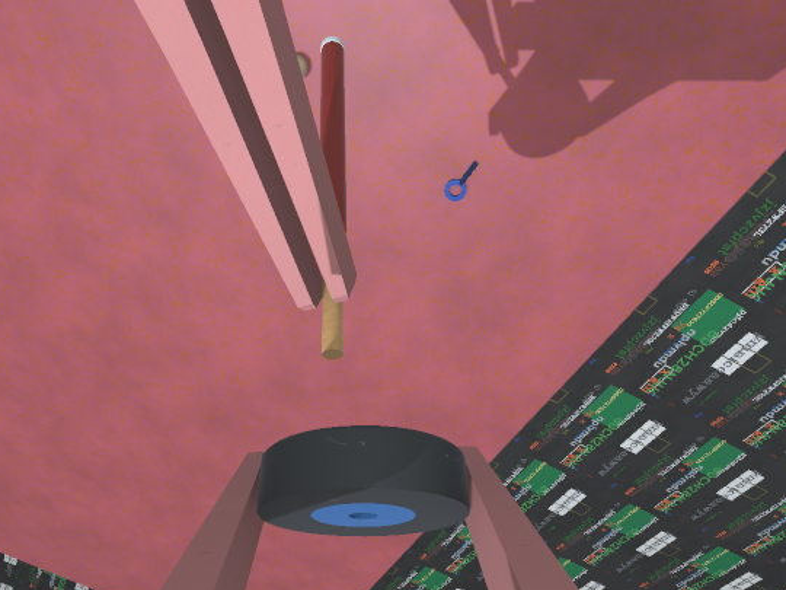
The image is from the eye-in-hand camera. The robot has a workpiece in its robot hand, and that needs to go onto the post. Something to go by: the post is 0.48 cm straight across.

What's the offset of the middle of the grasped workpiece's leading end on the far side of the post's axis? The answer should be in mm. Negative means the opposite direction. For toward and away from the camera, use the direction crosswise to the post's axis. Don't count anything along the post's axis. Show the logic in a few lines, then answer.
Leading end at (362, 460), post at (332, 354)
Gap along the axis ≈ 24.3 mm
Pushed straight on, it lands at (360, 355)
Its miss has a component of 1.6 px away from the camera
Scale that way ≈ 2.22 px/mm
Offset = 1.6 / 2.22 = 0.7 mm
Answer: +0.7
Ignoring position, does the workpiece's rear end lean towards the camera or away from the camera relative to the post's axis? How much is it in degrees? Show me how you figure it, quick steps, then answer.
Leading end at (362, 460)
10 mm back along its center line: (363, 510)
If it were straight, that would be at (364, 509)
The difference has a component of 0.4 px away from the camera
At about 1.37 px/mm, that's 0.4 / 1.37 = 0.3 mm
Its rear end leans asin(0.3 / 10) = 2° that way, so its leading end points towards the camera
Answer: Away, 2°
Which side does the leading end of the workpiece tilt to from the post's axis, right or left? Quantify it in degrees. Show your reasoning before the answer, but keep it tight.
Leading end at (362, 460)
10 mm back along its center line: (363, 510)
If it were straight, that would be at (364, 509)
The difference has a component of 1.0 px left
At about 5.15 px/mm, that's 1.0 / 5.15 = 0.2 mm
Its rear end leans asin(0.2 / 10) = 1° that way, so its leading end points right
Answer: Right, 1°
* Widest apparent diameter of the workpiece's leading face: 201 px
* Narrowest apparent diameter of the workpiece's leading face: 63 px
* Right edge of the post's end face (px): (343, 354)
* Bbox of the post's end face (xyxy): [321, 349, 343, 359]
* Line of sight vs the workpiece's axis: 72°
